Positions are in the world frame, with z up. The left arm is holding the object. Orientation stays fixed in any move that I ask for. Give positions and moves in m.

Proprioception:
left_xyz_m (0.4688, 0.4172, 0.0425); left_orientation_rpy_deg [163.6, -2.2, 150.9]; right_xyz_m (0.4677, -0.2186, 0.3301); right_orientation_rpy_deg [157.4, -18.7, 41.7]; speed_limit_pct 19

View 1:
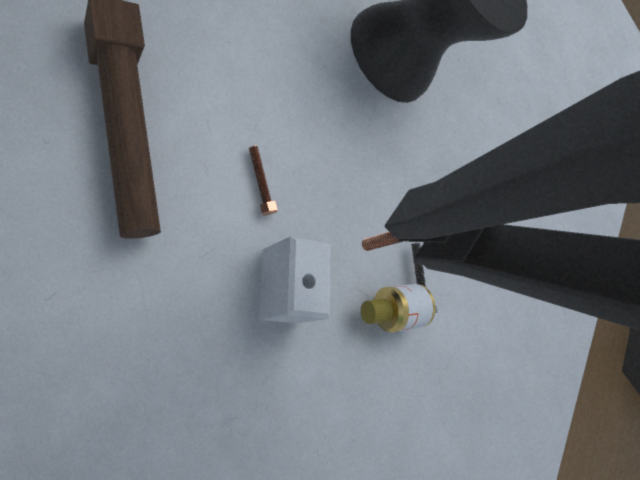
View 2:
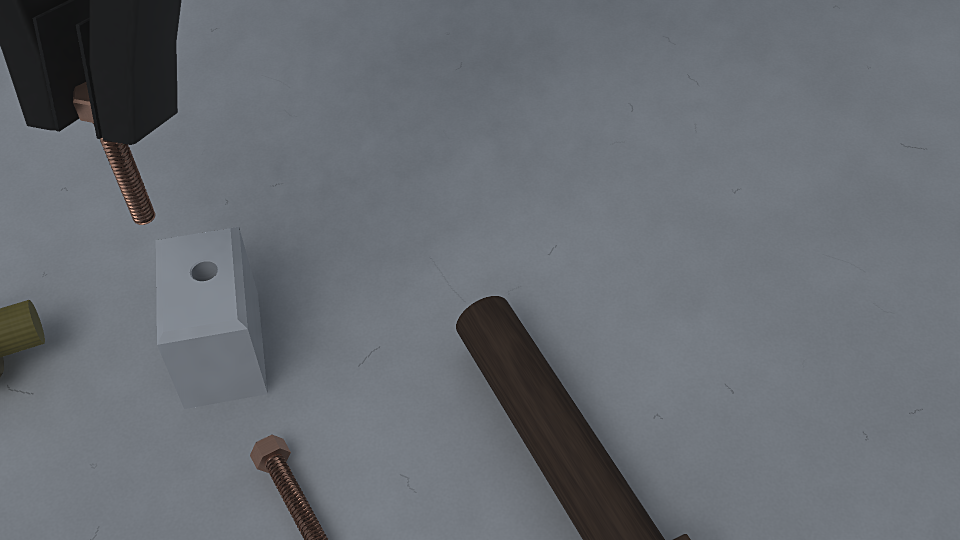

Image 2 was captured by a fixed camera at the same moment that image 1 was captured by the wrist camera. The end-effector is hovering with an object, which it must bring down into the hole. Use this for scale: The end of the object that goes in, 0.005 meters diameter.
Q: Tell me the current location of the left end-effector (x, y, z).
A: (0.4688, 0.4172, 0.0425)
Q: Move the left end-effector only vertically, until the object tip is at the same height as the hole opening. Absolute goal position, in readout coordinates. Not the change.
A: (0.4688, 0.4172, 0.0110)
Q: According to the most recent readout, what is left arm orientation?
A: [163.6, -2.2, 150.9]
